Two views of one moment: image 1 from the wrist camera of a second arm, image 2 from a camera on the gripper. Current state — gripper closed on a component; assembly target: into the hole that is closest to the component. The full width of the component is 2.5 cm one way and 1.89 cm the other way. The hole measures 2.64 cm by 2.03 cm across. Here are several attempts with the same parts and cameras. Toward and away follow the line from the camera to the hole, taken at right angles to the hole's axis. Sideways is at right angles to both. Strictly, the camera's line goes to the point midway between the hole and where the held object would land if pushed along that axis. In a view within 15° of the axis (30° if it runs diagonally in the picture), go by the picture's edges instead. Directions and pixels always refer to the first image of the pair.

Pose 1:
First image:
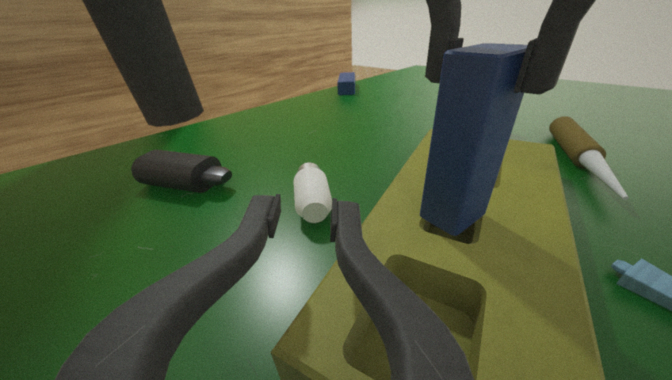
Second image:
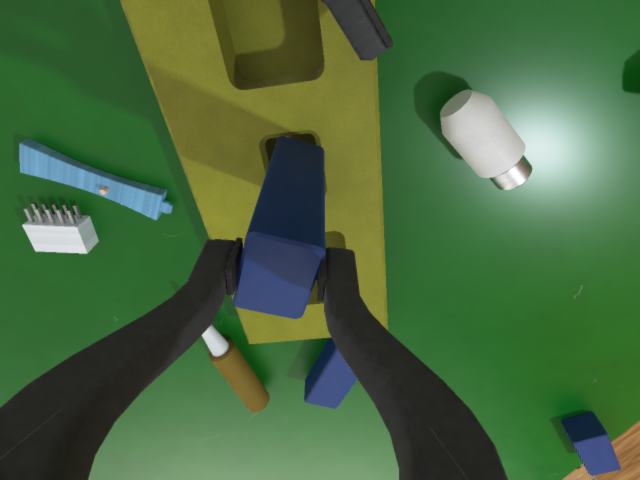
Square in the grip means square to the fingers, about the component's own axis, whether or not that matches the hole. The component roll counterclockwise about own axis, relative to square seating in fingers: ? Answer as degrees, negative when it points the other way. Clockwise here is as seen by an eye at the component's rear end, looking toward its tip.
-11

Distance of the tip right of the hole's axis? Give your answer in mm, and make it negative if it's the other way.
-0.3

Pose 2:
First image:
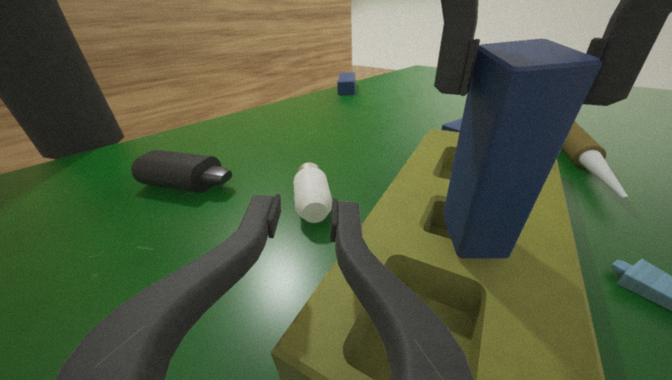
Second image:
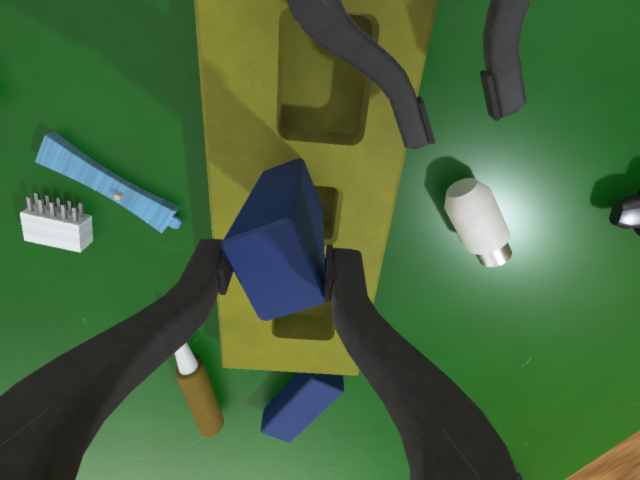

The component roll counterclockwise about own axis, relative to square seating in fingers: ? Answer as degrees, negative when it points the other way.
+25

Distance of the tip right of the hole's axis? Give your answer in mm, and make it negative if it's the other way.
+9.5

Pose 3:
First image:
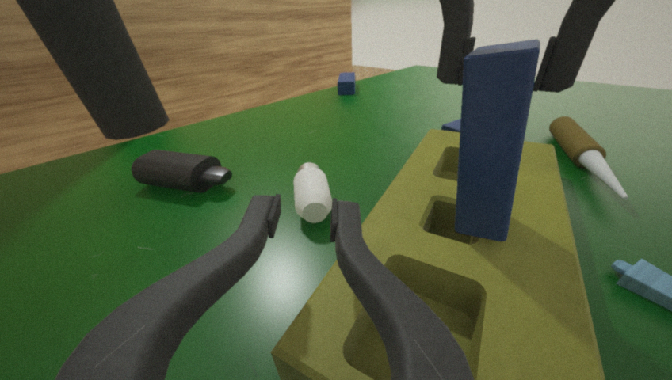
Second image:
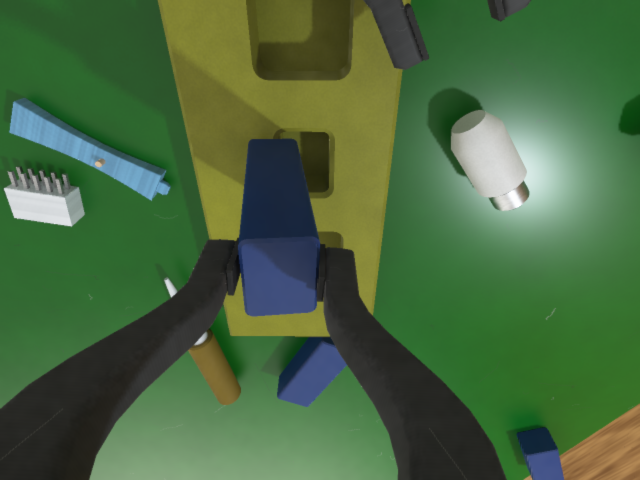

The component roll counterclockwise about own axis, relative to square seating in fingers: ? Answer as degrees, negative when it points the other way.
+2

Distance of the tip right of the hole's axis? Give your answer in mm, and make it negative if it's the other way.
+12.3

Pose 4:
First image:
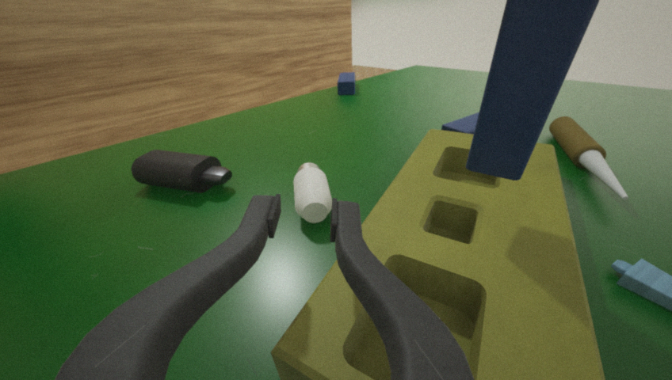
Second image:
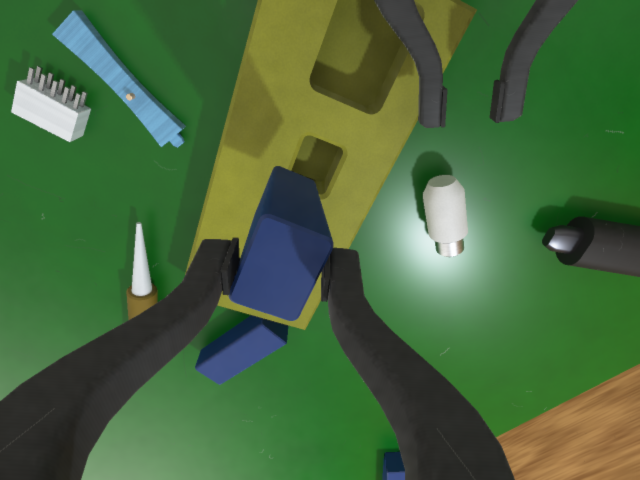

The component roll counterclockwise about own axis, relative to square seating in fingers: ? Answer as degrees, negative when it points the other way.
-19

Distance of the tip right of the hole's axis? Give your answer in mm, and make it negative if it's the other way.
+10.4

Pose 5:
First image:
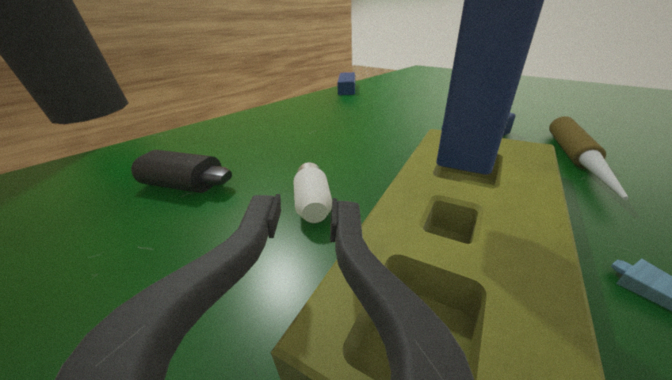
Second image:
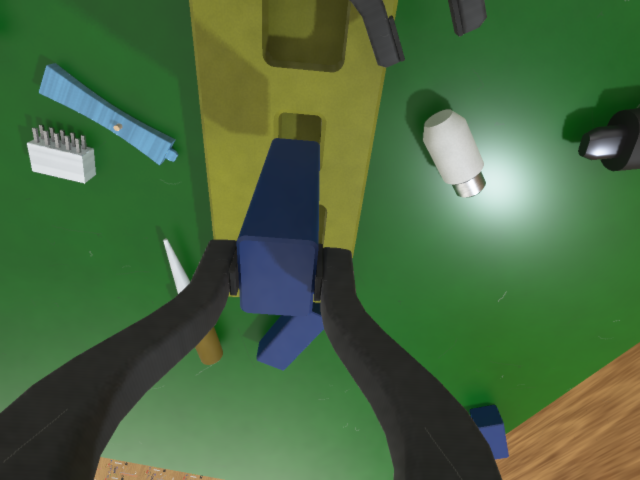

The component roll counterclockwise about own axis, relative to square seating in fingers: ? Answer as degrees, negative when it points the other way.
0

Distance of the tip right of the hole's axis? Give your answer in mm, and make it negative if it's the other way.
0.0

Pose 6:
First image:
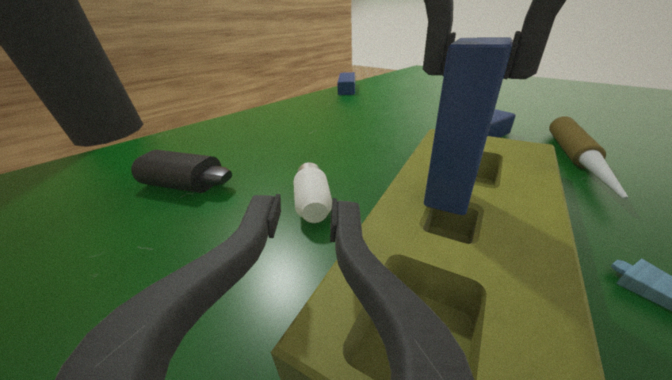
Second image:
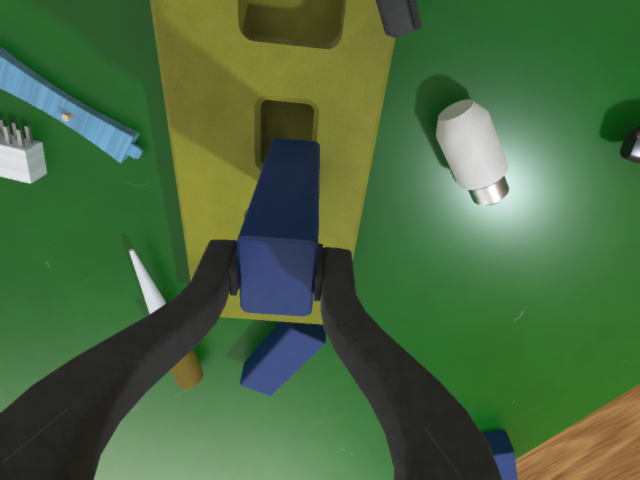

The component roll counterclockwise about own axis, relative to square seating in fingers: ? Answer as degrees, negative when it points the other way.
0

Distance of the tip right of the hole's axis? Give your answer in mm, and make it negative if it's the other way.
-3.6
